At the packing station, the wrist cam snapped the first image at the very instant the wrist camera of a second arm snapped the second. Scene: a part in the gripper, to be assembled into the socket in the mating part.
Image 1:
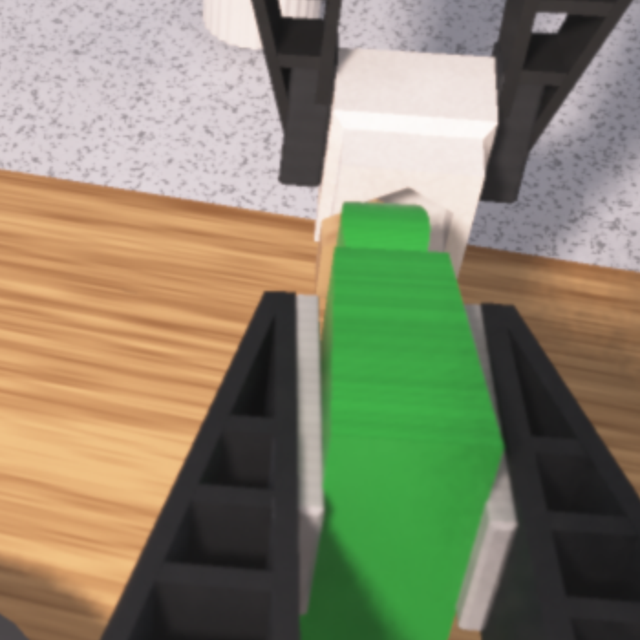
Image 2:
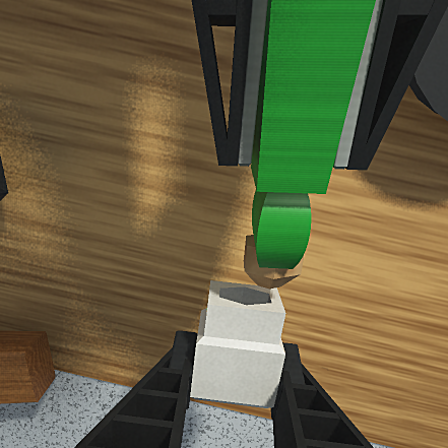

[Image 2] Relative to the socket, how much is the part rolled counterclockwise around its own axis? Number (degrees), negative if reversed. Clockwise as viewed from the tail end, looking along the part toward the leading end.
0
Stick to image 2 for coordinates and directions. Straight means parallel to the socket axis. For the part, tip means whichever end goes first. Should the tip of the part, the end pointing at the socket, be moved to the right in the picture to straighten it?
No
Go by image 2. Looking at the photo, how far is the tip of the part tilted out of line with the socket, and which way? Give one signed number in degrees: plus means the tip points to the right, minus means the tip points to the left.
2°
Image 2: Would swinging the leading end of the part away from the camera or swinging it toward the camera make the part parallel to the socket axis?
toward
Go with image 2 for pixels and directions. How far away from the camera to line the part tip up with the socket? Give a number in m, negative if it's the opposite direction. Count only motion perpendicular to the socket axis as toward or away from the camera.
0.0030
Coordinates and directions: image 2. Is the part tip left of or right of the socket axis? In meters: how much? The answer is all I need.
right, 0.0048 m
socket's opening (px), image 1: (399, 230)
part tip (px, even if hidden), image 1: (366, 227)
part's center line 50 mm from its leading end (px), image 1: (388, 533)
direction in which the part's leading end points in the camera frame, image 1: [0.14, -0.68, 0.72]
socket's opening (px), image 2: (244, 295)
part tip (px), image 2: (268, 284)
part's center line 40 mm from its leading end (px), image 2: (300, 61)
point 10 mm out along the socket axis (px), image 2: (252, 252)
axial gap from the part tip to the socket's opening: 0.0042 m
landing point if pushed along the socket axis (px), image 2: (265, 302)
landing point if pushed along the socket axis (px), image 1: (367, 204)
